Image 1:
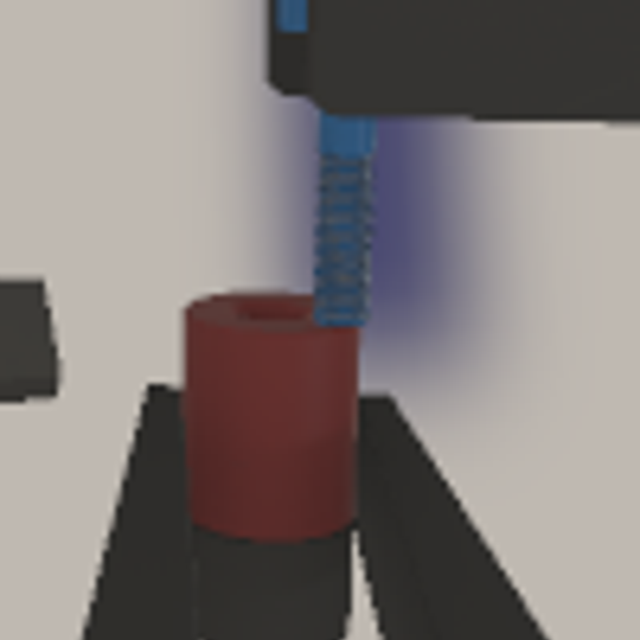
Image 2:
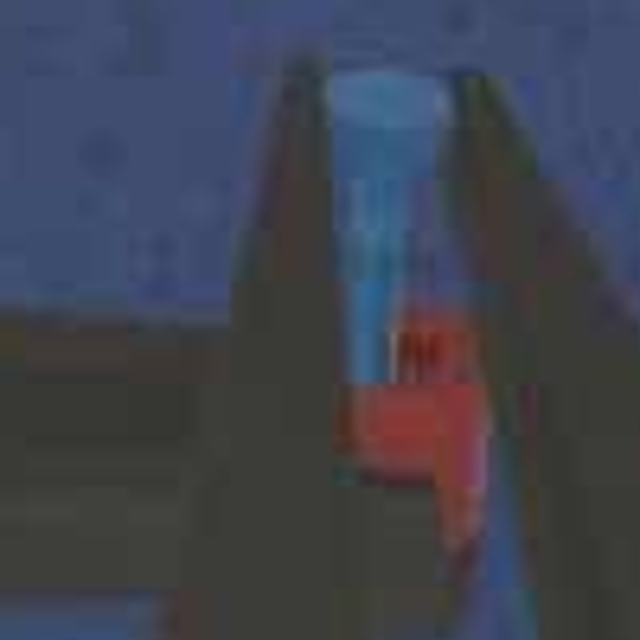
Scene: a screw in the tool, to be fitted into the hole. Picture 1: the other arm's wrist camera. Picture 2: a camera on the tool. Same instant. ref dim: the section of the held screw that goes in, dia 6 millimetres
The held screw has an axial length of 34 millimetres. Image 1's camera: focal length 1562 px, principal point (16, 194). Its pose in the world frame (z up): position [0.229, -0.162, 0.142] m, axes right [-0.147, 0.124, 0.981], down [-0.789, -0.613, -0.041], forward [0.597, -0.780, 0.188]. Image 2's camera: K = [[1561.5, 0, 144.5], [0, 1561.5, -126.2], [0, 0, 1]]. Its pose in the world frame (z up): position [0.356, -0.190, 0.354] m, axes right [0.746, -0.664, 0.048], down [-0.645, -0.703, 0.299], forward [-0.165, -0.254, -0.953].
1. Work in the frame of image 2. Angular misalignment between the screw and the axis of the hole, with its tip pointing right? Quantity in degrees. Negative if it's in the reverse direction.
0
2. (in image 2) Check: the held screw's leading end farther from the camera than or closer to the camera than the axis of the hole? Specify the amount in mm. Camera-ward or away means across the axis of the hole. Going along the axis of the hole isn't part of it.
6.5 mm closer
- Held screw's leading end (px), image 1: (340, 321)
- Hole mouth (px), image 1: (271, 310)
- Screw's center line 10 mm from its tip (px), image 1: (343, 225)
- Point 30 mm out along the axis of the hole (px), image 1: (278, 25)
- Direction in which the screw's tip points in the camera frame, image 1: [0.00, 0.99, 0.17]
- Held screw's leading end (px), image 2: (366, 372)
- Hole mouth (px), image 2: (413, 345)
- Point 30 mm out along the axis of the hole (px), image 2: (432, 111)
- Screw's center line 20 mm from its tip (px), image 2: (378, 215)
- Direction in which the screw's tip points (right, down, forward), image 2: [-0.02, 0.95, 0.30]
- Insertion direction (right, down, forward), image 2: [-0.02, 0.95, 0.31]
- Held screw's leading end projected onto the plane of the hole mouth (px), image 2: (366, 373)
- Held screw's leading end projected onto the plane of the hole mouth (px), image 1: (340, 322)
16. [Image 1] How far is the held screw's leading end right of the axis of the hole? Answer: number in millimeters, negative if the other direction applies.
7.2
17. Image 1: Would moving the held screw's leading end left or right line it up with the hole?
Left
